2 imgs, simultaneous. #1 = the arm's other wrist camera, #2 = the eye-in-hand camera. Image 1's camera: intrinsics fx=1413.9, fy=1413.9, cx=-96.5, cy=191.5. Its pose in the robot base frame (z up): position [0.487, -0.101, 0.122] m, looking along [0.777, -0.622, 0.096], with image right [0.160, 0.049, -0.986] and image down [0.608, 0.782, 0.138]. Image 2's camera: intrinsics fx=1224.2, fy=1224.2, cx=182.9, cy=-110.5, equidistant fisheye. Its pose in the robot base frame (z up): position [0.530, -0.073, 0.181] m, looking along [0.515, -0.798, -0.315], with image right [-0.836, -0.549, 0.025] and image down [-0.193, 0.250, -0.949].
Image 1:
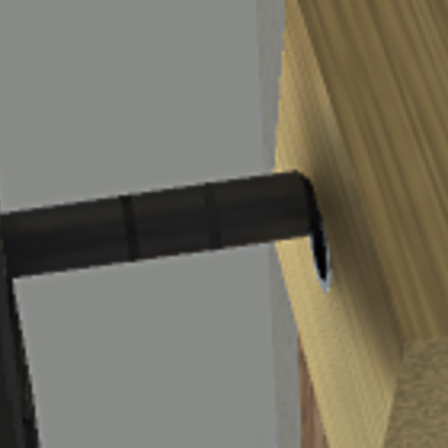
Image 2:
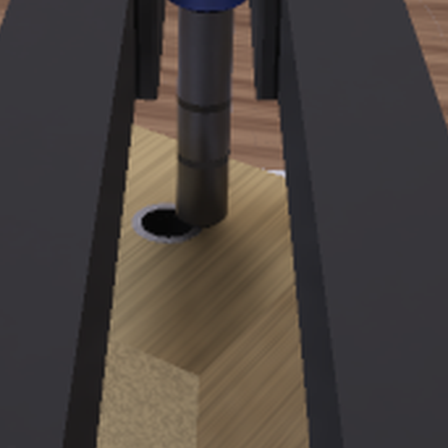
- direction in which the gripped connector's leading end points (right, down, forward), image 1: [0.98, -0.15, -0.11]
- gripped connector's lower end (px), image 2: (201, 218)
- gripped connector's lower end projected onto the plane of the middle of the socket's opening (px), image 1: (313, 201)
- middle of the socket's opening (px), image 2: (167, 222)

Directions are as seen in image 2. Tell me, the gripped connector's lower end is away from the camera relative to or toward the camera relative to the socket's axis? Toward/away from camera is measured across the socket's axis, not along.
away

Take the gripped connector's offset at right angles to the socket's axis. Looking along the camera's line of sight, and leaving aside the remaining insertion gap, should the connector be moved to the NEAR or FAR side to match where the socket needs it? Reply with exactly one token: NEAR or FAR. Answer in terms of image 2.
NEAR
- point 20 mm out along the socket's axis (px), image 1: (105, 274)
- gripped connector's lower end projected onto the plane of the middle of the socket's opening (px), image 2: (201, 219)
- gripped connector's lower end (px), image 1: (312, 202)
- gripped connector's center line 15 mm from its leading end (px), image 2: (204, 111)
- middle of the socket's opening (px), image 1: (319, 246)
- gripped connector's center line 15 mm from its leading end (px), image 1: (150, 225)
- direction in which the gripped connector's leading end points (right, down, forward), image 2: [-0.01, 0.95, 0.31]
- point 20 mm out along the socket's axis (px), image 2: (171, 78)

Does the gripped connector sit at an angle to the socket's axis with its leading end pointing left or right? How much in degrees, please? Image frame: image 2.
1° right
